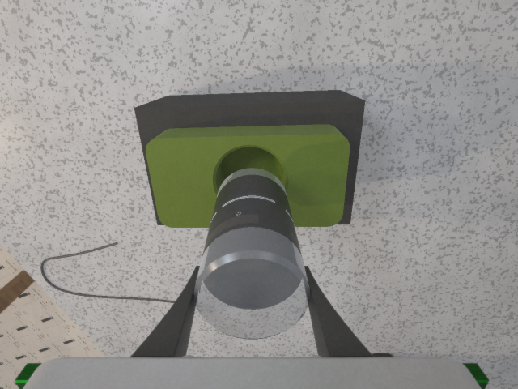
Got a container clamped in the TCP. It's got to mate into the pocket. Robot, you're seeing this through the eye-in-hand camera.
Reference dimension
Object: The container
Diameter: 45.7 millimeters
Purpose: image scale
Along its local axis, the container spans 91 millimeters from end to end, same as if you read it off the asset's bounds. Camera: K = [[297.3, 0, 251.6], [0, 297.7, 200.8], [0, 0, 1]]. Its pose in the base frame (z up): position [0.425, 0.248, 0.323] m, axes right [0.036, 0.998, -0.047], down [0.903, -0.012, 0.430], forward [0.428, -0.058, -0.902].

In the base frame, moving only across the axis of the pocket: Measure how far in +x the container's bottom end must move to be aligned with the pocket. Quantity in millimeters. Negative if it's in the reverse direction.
-2.6
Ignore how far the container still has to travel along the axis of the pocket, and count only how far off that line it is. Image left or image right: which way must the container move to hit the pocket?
Image left
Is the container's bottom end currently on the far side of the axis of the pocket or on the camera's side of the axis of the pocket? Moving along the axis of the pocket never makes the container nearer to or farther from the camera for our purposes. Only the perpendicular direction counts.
Far side
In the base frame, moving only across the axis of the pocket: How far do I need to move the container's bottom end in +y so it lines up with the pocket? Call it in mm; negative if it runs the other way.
-2.4
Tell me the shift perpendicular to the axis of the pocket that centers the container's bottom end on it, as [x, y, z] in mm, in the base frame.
[-2.6, -2.4, 0.0]
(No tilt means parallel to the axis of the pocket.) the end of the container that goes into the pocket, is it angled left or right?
left
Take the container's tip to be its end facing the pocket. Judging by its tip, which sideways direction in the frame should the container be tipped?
Right
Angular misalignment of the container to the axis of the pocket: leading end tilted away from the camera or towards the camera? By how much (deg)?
0°
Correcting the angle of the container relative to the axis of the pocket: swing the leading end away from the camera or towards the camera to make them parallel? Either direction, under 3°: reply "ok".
ok
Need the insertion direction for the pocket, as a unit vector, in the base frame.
[0.00, 0.00, -1.00]
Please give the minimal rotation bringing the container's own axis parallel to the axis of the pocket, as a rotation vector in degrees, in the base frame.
[3, -1, 0]
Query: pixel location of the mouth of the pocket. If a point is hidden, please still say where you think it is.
(250, 182)
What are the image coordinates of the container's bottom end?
(252, 199)
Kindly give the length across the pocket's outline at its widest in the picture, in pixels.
70
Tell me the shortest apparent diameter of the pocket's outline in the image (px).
65
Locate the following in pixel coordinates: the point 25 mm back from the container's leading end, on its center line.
(252, 218)
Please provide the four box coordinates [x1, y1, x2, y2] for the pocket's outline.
[215, 147, 285, 213]
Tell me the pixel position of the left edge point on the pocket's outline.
(215, 177)
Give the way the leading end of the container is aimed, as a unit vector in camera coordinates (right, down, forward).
[0.00, -0.44, 0.90]
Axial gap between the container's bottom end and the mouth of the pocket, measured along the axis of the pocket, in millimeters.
24.4 mm
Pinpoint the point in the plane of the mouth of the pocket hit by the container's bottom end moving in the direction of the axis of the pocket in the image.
(253, 185)
